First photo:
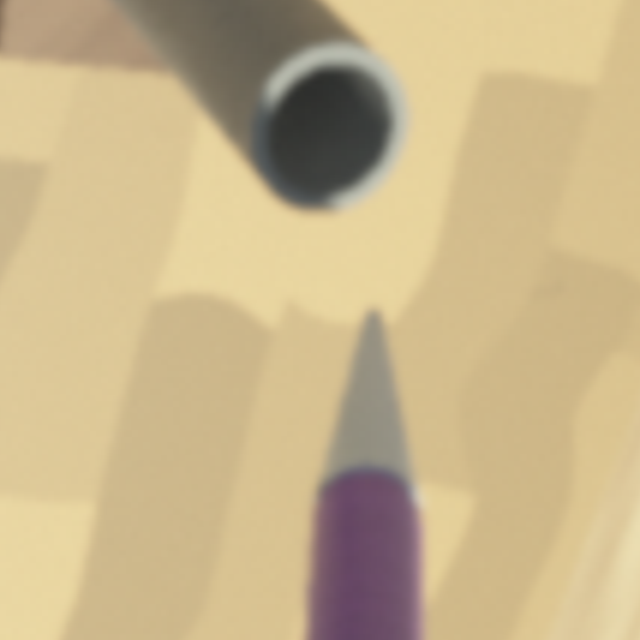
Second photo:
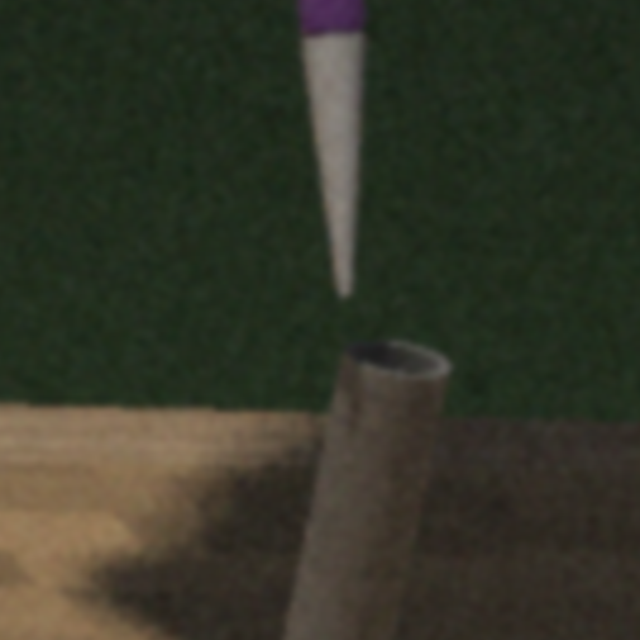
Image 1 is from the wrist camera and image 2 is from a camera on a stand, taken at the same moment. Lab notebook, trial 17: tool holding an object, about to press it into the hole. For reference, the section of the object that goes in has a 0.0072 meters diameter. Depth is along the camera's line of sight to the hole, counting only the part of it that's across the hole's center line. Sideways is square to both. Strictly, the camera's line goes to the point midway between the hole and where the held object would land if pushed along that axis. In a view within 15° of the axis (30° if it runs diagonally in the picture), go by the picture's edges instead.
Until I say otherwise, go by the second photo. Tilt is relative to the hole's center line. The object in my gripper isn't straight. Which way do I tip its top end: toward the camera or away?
Toward the camera.
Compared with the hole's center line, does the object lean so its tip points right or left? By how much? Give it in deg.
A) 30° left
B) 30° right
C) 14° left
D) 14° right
D
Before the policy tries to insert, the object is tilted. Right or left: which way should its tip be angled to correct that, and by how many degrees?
Left, 14 degrees
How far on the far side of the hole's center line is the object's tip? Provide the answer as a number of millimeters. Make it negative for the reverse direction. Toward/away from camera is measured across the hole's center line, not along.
-8
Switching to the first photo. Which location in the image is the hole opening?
[330, 131]
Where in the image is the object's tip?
[372, 317]
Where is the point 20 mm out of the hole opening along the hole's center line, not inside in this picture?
[432, 242]
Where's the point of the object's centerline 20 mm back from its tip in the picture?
[369, 445]
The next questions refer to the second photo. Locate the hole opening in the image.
[397, 358]
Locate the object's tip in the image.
[345, 295]
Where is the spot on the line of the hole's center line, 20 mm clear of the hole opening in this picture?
[431, 195]
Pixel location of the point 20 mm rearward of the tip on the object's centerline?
[337, 120]
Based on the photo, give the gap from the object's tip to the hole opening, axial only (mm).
9
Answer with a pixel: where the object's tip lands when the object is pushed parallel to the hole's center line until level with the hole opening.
[330, 367]
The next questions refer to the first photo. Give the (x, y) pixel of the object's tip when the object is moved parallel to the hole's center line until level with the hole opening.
[331, 267]
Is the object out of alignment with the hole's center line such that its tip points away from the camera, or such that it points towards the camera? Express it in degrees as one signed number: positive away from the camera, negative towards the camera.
15
